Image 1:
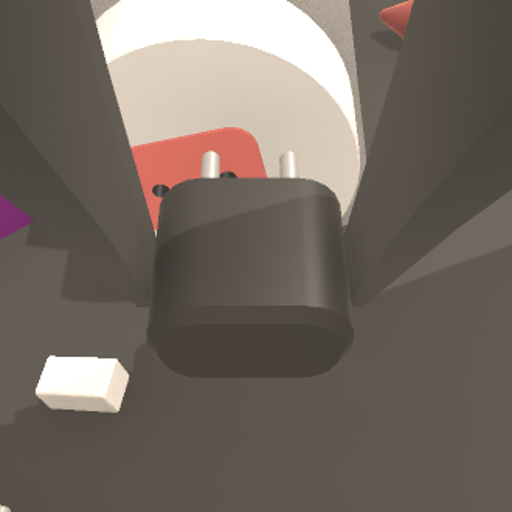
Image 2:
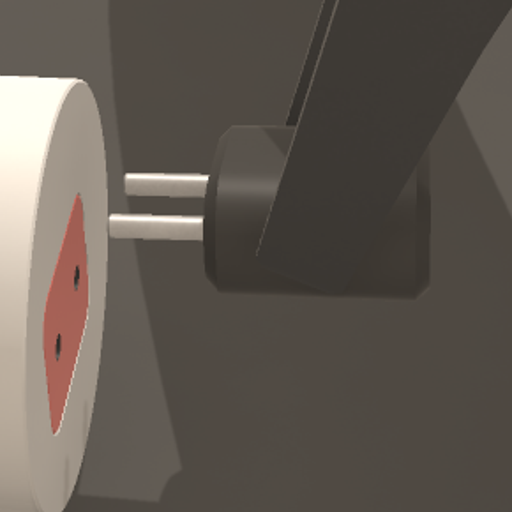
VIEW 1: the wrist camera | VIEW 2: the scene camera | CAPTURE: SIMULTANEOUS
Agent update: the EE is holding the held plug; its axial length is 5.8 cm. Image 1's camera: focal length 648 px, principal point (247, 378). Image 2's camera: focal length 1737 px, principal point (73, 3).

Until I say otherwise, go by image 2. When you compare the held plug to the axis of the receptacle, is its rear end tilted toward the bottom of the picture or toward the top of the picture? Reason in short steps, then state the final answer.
Tip at (116, 204)
50 mm back along its center line: (384, 211)
If it were straight, that would be at (384, 220)
The difference has a component of 8.3 px toward the top of the picture
At about 5.46 px/mm, that's 8.3 / 5.46 = 1.5 mm
Its rear end leans asin(1.5 / 50) = 2° that way, so its tip points toward the bottom of the picture
So: Up

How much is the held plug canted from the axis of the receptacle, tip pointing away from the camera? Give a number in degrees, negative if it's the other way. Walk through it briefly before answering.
If it were straight, the held plug would be seen about 81° from end-on
It's seen about 80° from end-on
Its rear end leans 81 - 80 = 1° nearer to the camera, so its tip points further from the camera
So: 1

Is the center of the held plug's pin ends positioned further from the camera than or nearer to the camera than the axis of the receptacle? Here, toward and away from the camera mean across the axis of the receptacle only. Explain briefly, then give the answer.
Image 2: tip at (116, 204), receptacle at (67, 311)
Image 1: tip at (249, 157), receptacle at (194, 184)
Let g be the gap along the axis, d the offset away from image 2's camera, and s the offset downward in image 2
s ≈ -20.5 mm
In image 2 it looks 7.9 mm out along the axis: 0.98 g + 0.18 d + 0.01 s = 7.9
In image 1 it looks 13.1 mm across the axis (right is positive): 0.94 d - 0.34 s = 13.1
Solving: g = 7.1 mm, d = 6.5 mm
So: Further

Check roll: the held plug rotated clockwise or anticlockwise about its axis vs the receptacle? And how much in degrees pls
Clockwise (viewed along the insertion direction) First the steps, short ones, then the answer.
Across its tip, its midline runs from (116, 194) to (117, 214)
Matched to the receptacle, that would run from (115, 195) to (117, 212)
So it's rolled about 14° clockwise
So: 14° clockwise
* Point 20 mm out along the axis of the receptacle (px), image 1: (190, 240)
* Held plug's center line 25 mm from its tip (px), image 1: (249, 231)
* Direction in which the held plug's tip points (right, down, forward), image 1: [0.00, -0.85, 0.53]
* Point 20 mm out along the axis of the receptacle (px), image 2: (175, 319)
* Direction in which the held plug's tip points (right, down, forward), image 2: [-0.98, -0.01, 0.19]
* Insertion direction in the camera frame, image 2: [-0.98, -0.04, 0.19]
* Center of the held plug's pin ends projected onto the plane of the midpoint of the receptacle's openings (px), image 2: (80, 202)
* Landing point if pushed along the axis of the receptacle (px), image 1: (249, 138)

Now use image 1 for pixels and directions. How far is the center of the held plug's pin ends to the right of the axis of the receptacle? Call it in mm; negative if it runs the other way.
14.0
